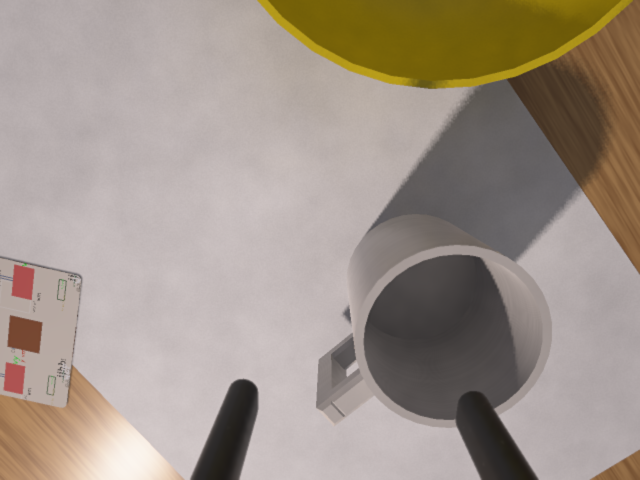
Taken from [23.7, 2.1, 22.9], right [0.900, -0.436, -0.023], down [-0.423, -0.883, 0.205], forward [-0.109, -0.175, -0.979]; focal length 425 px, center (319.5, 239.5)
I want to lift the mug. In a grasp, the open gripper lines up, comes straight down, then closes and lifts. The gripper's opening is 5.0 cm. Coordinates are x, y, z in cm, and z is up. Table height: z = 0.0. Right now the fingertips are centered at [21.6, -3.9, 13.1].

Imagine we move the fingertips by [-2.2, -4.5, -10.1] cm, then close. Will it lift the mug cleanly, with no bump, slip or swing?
No.

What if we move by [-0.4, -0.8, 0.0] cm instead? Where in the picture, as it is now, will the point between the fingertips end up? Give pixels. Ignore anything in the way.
[356, 435]

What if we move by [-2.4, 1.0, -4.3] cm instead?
[275, 336]

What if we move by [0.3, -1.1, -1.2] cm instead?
[378, 405]

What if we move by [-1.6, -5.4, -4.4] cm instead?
[370, 468]

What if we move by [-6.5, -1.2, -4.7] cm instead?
[208, 422]
